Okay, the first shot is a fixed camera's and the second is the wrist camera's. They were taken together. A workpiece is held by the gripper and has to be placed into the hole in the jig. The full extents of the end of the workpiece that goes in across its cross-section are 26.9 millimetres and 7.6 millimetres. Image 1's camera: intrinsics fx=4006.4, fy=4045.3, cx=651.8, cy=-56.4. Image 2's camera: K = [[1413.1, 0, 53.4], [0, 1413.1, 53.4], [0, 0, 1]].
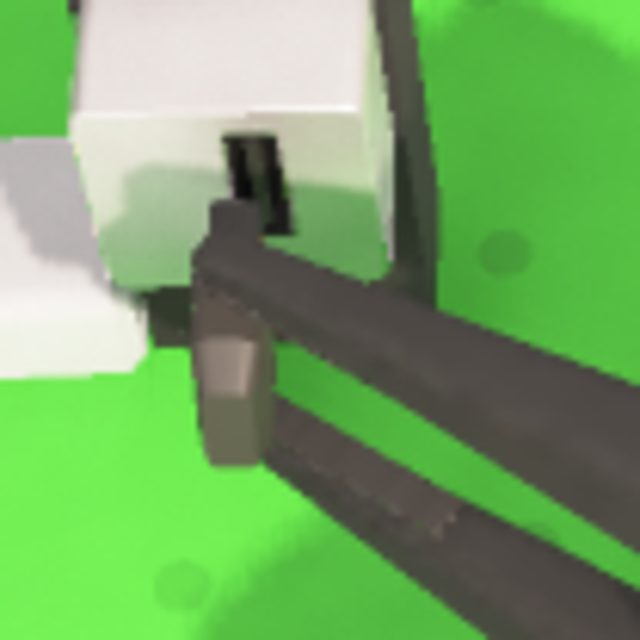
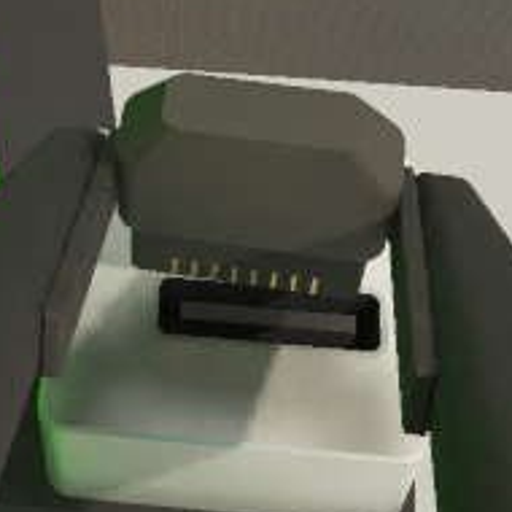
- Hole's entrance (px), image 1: [258, 185]
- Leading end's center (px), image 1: [240, 251]
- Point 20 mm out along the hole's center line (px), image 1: [251, 301]
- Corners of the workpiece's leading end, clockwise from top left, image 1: [209, 199], [262, 199], [270, 301], [219, 301]
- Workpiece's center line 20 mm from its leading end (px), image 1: [233, 369]
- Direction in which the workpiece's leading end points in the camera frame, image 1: [-0.01, -0.79, 0.61]
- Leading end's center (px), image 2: [246, 256]
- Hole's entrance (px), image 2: [268, 313]
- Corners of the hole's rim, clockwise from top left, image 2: [160, 276], [379, 294], [381, 353], [155, 333]
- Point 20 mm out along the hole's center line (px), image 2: [281, 232]
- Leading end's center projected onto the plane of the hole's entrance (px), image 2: [241, 292]
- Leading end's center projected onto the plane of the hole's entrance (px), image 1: [243, 199]
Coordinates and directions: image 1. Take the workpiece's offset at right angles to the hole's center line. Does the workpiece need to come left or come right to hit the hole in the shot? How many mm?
Right, 2.1 mm
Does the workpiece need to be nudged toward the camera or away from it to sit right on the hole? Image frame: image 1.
Toward it
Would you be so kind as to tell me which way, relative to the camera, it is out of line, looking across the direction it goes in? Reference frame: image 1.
Away from the camera
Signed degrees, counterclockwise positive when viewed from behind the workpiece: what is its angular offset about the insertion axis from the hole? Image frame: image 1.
-4
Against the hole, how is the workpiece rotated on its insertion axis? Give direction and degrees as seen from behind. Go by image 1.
Clockwise 4°
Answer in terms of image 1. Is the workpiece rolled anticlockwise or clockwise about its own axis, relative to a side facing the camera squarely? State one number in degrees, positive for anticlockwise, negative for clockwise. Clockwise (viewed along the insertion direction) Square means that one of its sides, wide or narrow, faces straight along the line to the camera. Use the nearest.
5
